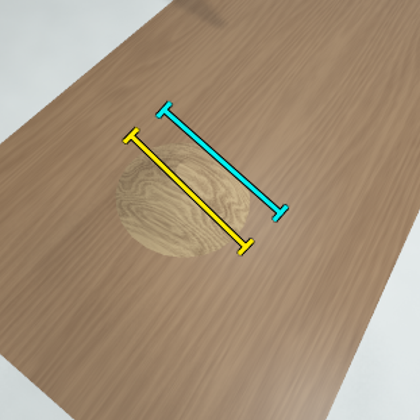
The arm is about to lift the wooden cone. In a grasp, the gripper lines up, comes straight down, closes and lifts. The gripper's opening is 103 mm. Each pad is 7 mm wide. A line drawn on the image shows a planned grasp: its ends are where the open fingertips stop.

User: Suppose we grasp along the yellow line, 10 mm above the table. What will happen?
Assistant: It slips out of the fingers as they lift.
